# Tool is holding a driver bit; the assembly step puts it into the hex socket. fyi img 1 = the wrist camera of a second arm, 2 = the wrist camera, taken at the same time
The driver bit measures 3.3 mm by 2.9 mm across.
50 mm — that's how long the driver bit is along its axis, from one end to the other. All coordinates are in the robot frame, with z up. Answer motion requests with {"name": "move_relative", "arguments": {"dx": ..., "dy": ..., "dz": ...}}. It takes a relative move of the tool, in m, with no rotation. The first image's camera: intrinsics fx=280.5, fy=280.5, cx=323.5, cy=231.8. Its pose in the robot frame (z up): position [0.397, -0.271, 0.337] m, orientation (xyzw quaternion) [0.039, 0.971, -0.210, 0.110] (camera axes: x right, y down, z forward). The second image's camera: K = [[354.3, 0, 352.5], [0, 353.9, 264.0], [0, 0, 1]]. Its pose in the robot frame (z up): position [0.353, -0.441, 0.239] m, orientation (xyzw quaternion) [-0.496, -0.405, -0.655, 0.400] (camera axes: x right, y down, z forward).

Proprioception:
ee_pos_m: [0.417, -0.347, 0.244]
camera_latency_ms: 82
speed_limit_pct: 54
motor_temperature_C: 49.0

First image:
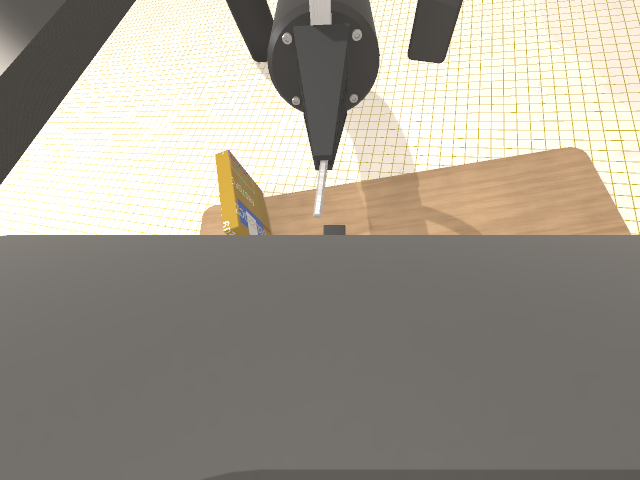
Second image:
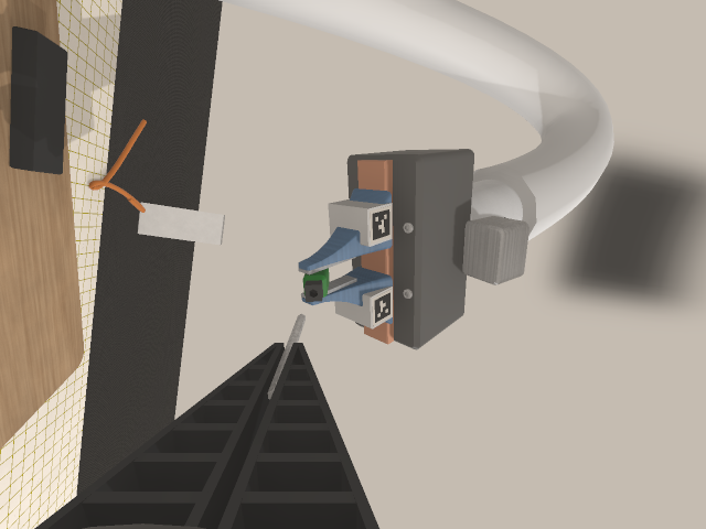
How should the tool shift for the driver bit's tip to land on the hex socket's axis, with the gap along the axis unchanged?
{"name": "move_relative", "arguments": {"dx": -0.007, "dy": 0.000, "dz": 0.003}}

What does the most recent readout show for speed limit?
54%
